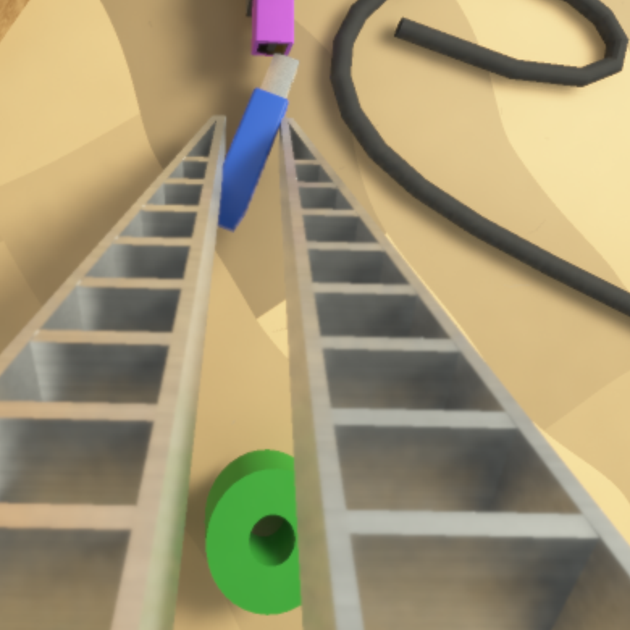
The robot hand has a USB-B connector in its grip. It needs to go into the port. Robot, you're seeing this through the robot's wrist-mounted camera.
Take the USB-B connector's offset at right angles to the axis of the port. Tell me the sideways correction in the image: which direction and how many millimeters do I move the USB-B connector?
Left, 4 mm
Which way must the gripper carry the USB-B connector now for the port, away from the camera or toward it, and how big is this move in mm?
Toward the camera, 2 mm.
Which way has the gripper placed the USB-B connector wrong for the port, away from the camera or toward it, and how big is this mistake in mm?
Away from the camera, 2 mm.
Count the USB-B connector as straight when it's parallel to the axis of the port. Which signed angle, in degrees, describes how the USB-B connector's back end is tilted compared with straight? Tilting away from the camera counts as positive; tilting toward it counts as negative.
-3°
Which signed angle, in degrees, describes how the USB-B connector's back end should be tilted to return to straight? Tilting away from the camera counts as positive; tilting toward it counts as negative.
+3°
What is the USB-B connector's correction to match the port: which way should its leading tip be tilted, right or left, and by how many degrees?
Left, 20 degrees
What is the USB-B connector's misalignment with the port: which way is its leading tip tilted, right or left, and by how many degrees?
Right, 20 degrees
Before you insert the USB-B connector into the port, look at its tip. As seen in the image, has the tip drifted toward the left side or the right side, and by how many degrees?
The right side, 20 degrees
